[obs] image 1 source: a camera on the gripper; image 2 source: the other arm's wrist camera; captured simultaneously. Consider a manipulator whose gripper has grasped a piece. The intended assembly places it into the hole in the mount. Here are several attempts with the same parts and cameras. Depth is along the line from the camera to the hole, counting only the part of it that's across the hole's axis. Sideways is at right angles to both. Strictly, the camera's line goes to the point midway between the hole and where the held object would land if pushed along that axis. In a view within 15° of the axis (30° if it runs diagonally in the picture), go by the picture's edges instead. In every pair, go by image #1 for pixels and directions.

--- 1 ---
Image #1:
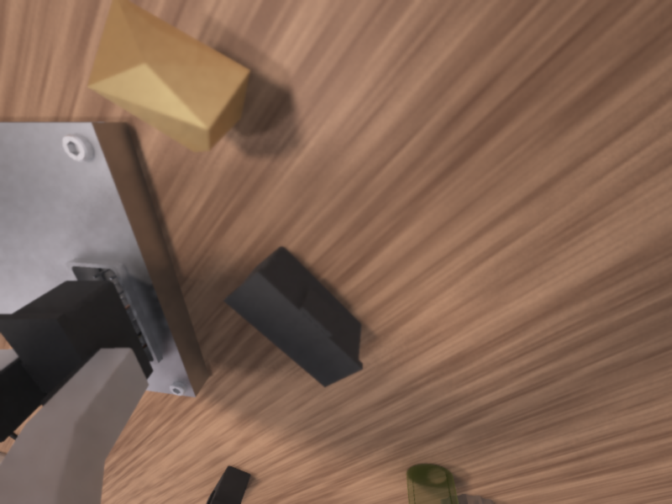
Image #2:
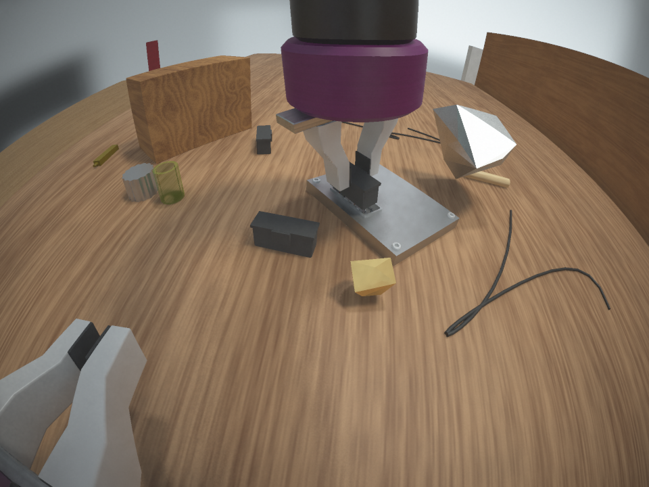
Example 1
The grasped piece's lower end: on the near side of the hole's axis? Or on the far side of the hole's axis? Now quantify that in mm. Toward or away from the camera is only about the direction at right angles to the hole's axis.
0.9 mm to the near side
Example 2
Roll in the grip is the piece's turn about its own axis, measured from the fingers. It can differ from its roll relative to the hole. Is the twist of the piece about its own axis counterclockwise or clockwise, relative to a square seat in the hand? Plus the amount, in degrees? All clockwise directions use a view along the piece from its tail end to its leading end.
0°
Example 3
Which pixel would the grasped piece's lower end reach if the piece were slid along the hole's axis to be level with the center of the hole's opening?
(123, 322)
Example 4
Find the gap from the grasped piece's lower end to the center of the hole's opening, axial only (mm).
3.9

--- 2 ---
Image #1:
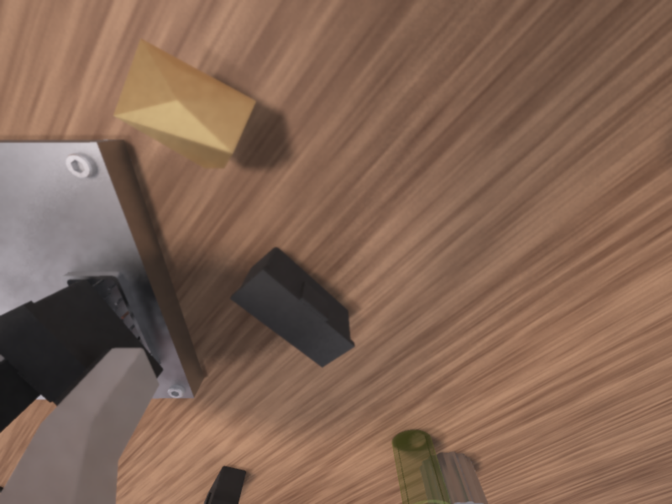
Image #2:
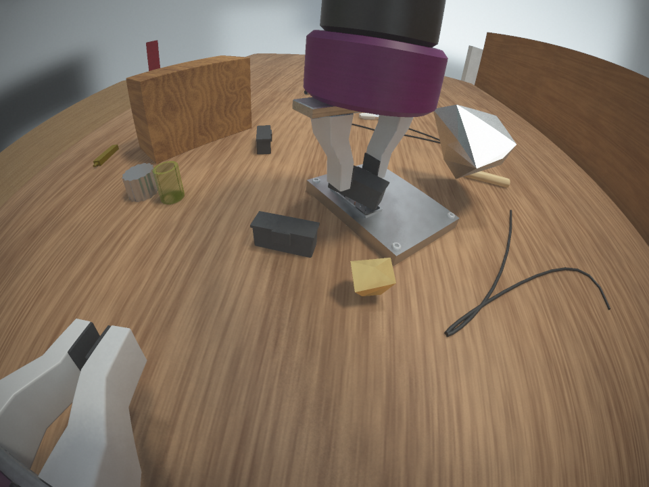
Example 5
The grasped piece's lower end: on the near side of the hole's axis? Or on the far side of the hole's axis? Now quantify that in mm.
2.5 mm to the near side
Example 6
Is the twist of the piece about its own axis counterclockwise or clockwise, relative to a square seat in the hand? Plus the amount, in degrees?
25° counterclockwise
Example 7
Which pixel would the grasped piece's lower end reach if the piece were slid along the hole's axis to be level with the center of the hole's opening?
(120, 325)
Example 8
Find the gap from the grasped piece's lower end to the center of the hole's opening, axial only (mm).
4.7
